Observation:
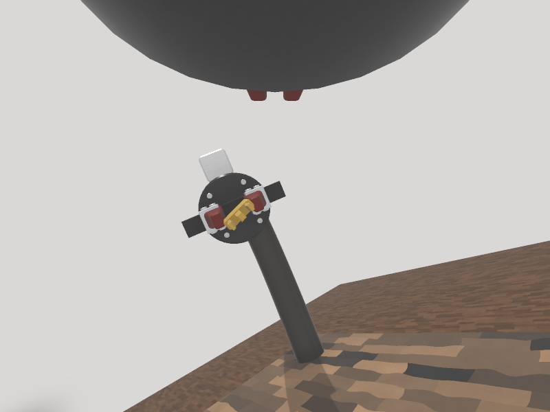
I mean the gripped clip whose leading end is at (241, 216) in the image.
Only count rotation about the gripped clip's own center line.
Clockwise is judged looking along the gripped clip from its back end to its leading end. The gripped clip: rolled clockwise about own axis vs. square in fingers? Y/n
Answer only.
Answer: yes

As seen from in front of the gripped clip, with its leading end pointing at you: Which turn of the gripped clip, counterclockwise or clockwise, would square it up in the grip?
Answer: clockwise

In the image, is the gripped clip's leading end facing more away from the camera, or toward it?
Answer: toward
